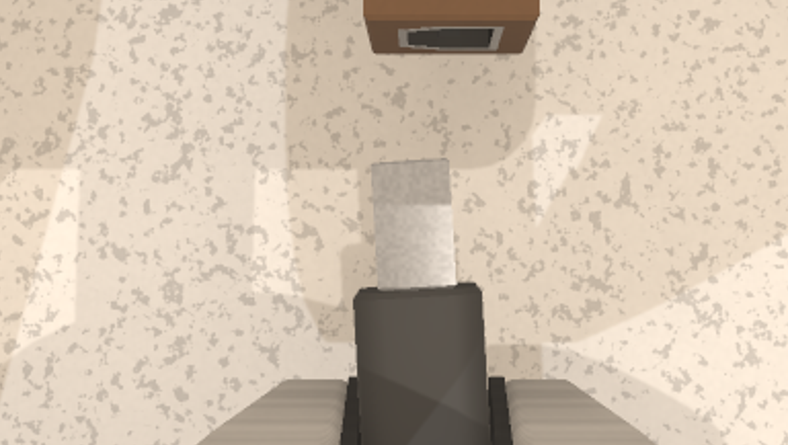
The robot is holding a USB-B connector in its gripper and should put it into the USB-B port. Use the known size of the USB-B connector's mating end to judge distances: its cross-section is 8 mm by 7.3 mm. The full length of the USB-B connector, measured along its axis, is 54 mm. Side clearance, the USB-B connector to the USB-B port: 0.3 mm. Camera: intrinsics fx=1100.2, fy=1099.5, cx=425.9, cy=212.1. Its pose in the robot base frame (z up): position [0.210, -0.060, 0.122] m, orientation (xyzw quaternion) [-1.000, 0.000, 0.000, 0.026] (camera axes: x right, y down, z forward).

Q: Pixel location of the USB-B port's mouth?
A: (449, 38)

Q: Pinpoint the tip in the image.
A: (410, 162)

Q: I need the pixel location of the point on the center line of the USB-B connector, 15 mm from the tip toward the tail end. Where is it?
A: (419, 318)

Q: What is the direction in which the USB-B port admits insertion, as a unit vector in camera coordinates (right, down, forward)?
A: [0.00, -1.00, 0.05]

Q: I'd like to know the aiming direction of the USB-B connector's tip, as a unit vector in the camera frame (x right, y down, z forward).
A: [-0.06, -1.00, 0.00]

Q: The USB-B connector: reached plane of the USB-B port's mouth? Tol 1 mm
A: no

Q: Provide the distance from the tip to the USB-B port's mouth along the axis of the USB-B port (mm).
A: 11.5

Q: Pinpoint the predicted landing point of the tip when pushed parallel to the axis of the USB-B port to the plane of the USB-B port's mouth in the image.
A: (410, 43)

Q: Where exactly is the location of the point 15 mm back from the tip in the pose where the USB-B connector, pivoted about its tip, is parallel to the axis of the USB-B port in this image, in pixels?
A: (409, 319)

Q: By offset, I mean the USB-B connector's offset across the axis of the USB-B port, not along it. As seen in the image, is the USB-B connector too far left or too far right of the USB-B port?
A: Too far left

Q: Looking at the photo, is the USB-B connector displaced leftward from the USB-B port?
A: Yes

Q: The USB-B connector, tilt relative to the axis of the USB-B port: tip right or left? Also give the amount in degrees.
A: 3 degrees left

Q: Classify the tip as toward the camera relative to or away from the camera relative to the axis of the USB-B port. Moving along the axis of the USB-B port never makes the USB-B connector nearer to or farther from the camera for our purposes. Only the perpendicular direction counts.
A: away

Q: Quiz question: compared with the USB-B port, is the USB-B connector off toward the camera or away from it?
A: Away from it

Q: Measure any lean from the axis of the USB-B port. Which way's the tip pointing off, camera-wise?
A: Toward the camera.

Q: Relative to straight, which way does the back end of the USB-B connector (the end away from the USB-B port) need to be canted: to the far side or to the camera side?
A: Camera side

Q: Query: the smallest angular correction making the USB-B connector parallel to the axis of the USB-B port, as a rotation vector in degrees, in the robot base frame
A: [-3, 0, -3]

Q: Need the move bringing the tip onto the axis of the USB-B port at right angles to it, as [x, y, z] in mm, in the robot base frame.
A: [3.8, 0.0, 2.2]

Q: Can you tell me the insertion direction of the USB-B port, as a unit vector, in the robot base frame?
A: [0.00, 1.00, 0.00]
